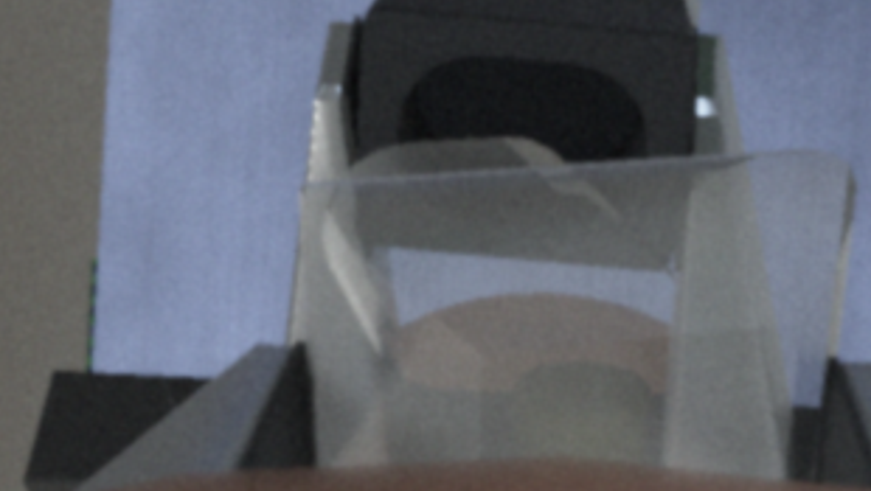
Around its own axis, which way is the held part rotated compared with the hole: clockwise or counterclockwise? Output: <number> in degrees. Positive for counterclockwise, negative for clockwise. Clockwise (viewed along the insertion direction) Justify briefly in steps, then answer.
Across its tip, its midline runs from [329, 230] to [570, 212]
Matched to the hole, that would run from [329, 222] to [569, 220]
So it's rolled about 4° counterclockwise
Answer: 4
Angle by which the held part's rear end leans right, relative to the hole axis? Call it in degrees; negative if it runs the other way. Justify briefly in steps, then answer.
Tip at [452, 221]
30 mm back along its center line: [558, 356]
If it were straight, that would be at [420, 351]
The difference has a component of 137.4 px right
At about 14.45 px/mm, that's 137.4 / 14.45 = 9.5 mm
Its rear end leans asin(9.5 / 30) = 18° that way, so its tip points left
Answer: 18
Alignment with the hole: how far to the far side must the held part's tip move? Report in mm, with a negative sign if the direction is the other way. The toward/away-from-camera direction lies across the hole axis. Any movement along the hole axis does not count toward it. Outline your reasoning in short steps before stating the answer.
Tip at [452, 221], hole at [521, 144]
Gap along the axis ≈ 13.3 mm
Pushed straight in, it lands at [462, 179]
Its miss has a component of 46.0 px to the far side
Scale that way ≈ 10.7 px/mm
Offset = 46.0 / 10.7 = 4.3 mm
Answer: -4.3
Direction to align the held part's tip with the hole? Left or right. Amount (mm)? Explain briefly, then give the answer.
Tip at [452, 221], hole at [521, 144]
Gap along the axis ≈ 13.3 mm
Pushed straight in, it lands at [462, 179]
Its miss has a component of 51.7 px left
Scale that way ≈ 10.92 px/mm
Offset = 51.7 / 10.92 = 4.7 mm
Answer: right, 4.7 mm
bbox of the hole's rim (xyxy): [397, 55, 647, 228]
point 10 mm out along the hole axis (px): [517, 173]
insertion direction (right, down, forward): [0.04, -0.44, 0.90]
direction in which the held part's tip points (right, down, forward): [-0.28, -0.45, 0.85]
